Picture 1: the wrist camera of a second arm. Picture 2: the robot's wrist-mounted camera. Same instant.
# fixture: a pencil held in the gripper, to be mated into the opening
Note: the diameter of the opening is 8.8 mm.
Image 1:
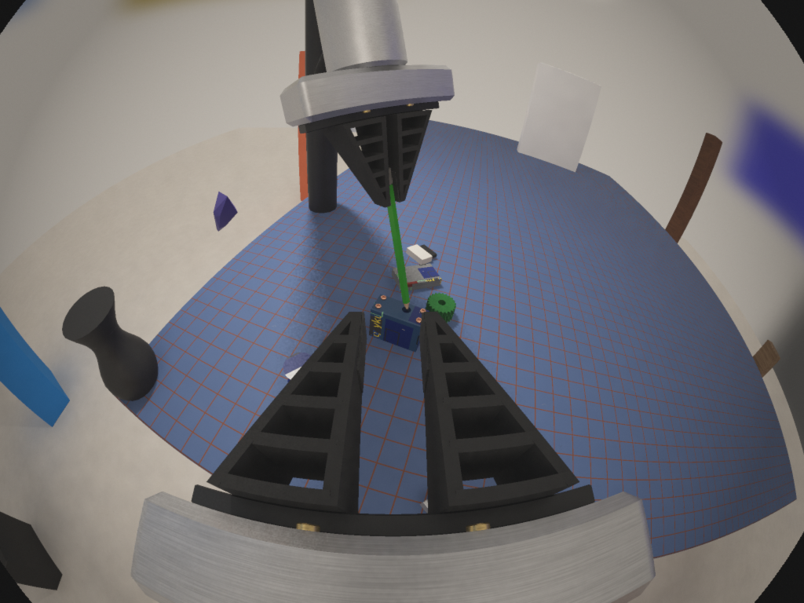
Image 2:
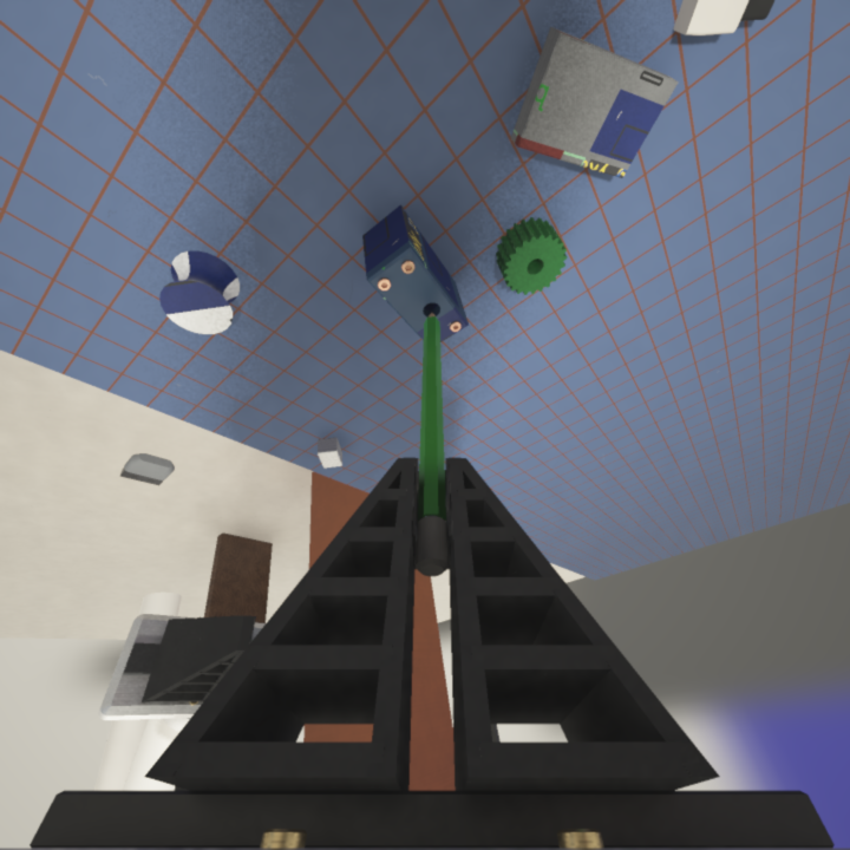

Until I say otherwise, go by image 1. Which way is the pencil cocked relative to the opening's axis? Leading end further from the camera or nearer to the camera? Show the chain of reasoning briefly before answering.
Leading end at (407, 310)
50 mm back along its center line: (400, 266)
If it were straight, that would be at (415, 269)
The difference has a component of 1.6 px further from the camera
At about 0.69 px/mm, that's 1.6 / 0.69 = 2.3 mm
Its rear end leans asin(2.3 / 50) = 3° that way, so its leading end points nearer to the camera
So: Nearer
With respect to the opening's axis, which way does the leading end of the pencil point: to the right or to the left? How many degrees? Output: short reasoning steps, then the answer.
Leading end at (407, 310)
50 mm back along its center line: (400, 266)
If it were straight, that would be at (415, 269)
The difference has a component of 14.8 px to the left
At about 1.16 px/mm, that's 14.8 / 1.16 = 12.8 mm
Its rear end leans asin(12.8 / 50) = 15° that way, so its leading end points to the right
So: Right, 15°
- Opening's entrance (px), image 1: (406, 309)
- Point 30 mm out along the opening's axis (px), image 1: (410, 286)
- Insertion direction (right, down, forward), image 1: [-0.10, 0.73, 0.68]
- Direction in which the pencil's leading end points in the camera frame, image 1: [0.14, 0.78, 0.61]
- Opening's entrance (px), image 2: (431, 310)
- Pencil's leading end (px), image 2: (431, 313)
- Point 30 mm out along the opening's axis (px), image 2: (441, 352)
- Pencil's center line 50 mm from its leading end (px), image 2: (431, 368)
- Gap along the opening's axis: 0.2 mm
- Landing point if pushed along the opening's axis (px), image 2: (431, 312)
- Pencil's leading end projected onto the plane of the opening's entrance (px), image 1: (407, 310)
